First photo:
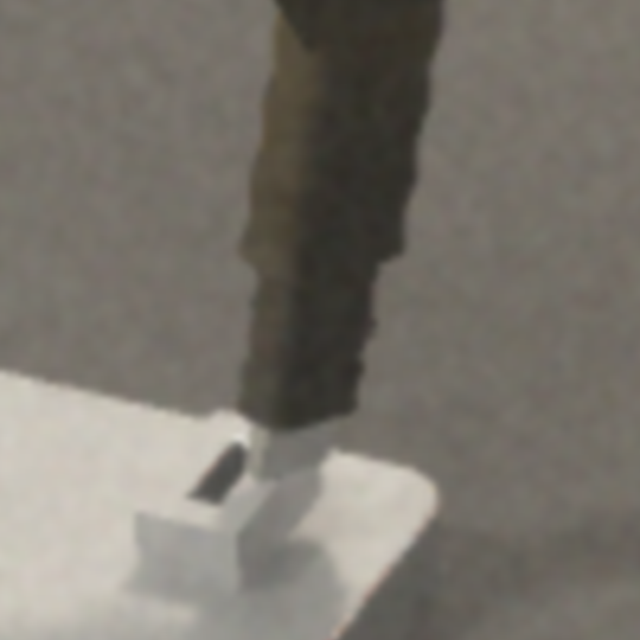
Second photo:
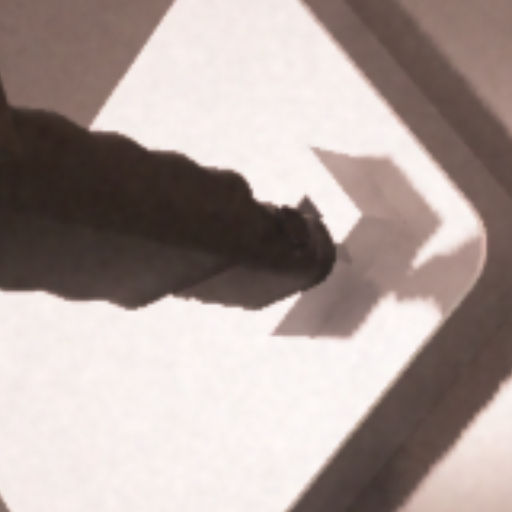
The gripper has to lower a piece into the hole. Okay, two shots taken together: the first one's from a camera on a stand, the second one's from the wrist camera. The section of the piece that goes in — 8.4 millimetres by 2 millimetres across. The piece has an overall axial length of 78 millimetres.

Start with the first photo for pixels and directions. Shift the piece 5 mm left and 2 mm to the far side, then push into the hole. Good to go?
No. Tilt the piece's tail end 12° left and 5° to the near side, pivoting on its tip. Roll it 23° counterclockwise, as seen from its tail end. Then make that move, and guide it straight in.
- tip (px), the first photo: x=286, y=468
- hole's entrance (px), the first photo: x=226, y=471
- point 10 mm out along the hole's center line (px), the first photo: x=217, y=381
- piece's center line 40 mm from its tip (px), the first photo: x=351, y=75
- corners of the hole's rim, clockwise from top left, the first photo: x=234, y=439, x=266, y=446, x=218, y=504, x=185, y=496
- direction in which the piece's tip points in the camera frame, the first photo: [-0.23, 0.84, 0.49]
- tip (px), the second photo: x=314, y=270
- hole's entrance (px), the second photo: x=287, y=241
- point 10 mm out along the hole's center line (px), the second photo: x=211, y=230
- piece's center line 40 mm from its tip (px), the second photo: x=35, y=206
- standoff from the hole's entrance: 1 mm
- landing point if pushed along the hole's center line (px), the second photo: x=322, y=271
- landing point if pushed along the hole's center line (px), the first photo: x=286, y=478

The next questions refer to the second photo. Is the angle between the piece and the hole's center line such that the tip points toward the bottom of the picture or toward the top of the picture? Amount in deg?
down, 3°

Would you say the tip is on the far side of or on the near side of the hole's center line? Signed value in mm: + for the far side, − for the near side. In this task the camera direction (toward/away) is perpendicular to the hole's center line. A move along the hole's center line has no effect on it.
-5

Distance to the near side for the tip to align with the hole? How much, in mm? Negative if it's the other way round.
-5
